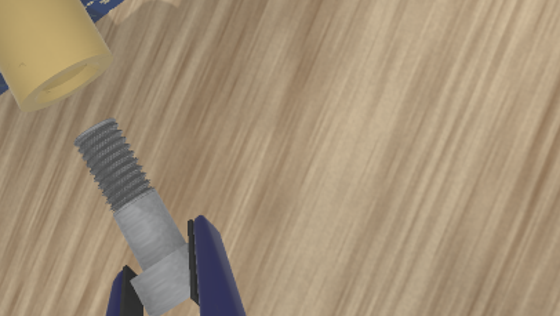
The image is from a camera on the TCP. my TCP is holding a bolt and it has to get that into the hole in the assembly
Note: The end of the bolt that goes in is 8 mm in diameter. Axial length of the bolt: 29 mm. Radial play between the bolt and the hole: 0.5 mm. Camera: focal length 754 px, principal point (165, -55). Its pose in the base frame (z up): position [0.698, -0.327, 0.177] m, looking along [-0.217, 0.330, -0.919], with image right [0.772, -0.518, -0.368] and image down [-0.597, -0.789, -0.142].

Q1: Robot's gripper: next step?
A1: It's lined up and straight, so guide it straight in.

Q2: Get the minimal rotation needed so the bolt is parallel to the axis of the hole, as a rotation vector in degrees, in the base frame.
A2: [0, 0, 0]

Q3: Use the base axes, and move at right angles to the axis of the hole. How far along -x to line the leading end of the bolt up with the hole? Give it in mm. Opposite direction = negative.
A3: 0.0

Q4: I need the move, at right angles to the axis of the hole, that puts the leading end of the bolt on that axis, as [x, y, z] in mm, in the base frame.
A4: [0.0, 0.0, 0.0]
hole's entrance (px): (67, 83)
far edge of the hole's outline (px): (71, 88)
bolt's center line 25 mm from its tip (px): (174, 274)
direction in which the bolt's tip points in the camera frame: [-0.52, -0.79, 0.33]
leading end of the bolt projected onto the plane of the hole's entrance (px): (67, 83)
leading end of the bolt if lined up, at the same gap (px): (94, 130)
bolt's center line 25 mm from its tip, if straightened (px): (174, 273)
